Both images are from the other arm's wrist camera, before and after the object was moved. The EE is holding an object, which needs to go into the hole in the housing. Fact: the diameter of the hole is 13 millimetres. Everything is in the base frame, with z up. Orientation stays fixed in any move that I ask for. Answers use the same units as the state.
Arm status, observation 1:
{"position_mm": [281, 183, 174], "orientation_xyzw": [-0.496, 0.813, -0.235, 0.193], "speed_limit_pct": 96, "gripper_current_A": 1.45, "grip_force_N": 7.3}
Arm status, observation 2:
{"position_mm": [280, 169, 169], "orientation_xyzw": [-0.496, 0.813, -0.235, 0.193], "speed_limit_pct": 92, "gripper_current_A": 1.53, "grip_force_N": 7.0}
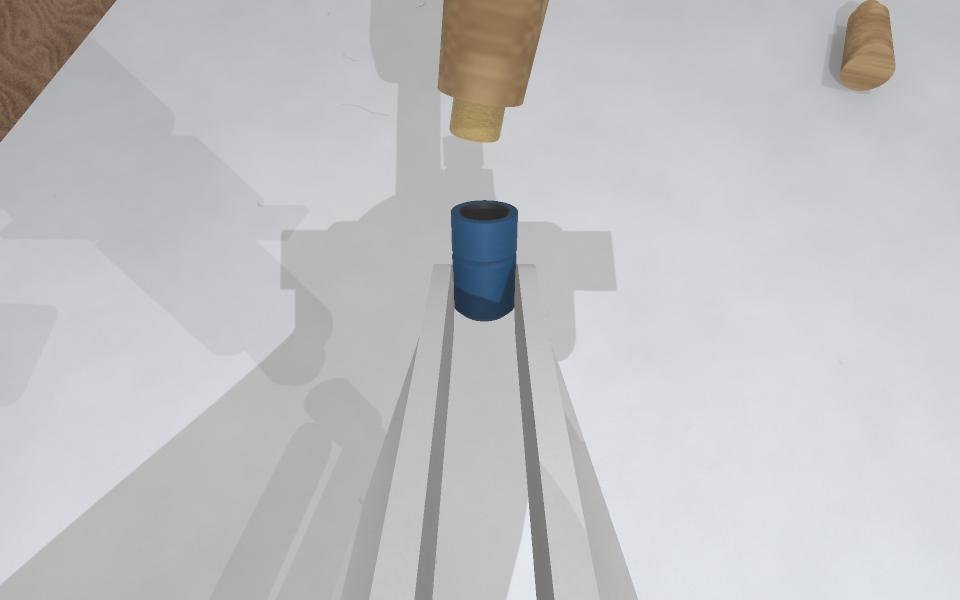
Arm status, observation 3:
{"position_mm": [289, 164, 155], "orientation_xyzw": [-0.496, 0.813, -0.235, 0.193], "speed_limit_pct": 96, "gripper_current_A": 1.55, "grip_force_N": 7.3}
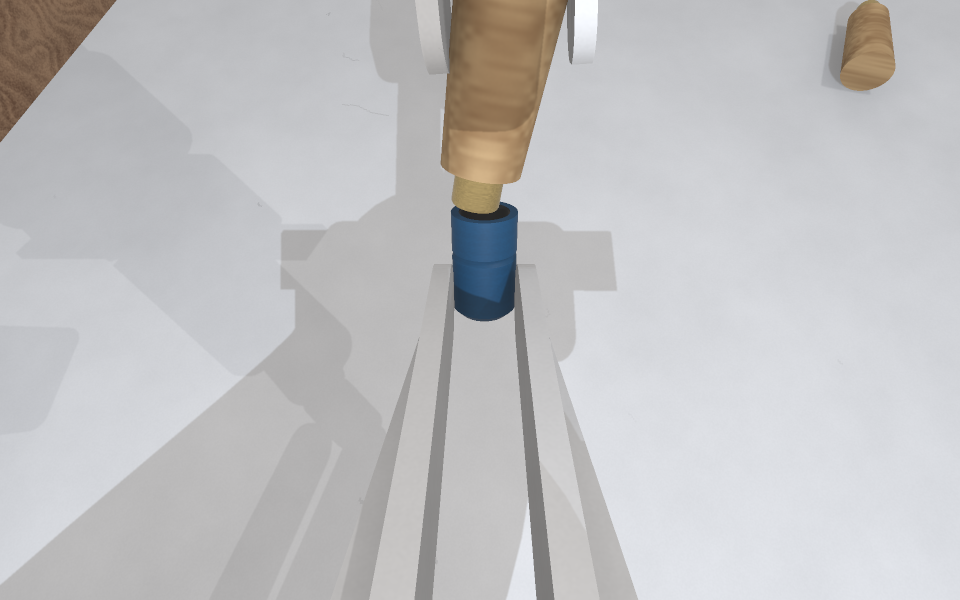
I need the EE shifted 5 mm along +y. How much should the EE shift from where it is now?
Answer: [0, 5, 0]
